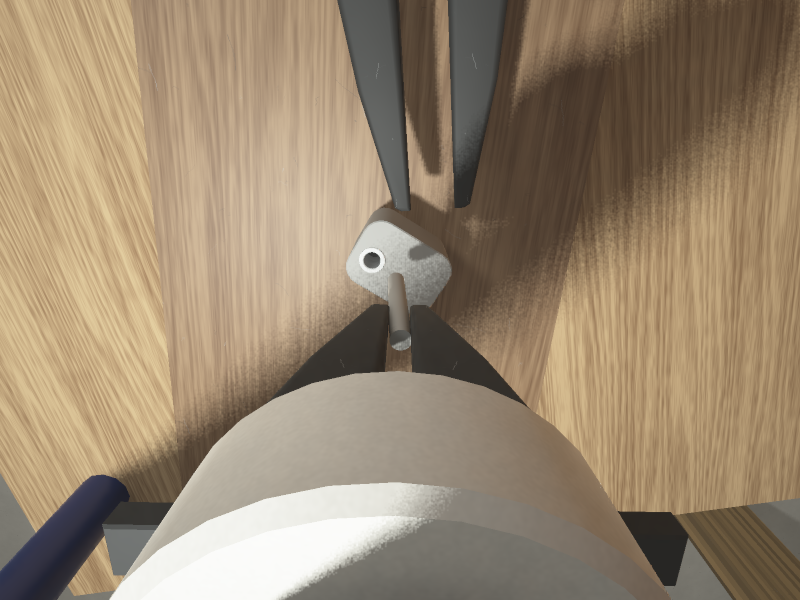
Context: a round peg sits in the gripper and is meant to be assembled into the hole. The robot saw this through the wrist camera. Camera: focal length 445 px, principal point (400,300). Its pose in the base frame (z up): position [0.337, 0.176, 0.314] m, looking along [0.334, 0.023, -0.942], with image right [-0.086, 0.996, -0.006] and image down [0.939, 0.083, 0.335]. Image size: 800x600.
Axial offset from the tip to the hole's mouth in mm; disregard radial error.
33.6 mm
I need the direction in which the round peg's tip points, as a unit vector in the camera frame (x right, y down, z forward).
[-0.03, -0.35, 0.93]
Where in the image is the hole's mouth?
(372,260)
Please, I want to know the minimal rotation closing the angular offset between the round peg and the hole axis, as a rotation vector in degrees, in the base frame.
[2, -1, 0]
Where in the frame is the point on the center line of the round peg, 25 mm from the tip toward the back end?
(397,296)
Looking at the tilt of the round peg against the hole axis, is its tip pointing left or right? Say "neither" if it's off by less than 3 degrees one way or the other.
neither
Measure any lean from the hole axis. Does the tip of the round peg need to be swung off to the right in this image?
Yes.
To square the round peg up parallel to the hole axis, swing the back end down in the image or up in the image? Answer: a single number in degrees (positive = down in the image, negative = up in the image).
-1.1
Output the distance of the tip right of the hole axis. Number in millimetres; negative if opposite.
14.8
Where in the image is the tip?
(395,280)
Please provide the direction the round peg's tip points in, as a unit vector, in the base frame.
[-0.02, -0.04, -1.00]
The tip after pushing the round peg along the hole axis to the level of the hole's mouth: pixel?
(396,263)
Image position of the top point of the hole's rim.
(371,252)
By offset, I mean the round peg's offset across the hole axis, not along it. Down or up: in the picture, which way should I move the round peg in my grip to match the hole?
up
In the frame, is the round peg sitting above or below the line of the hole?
Below
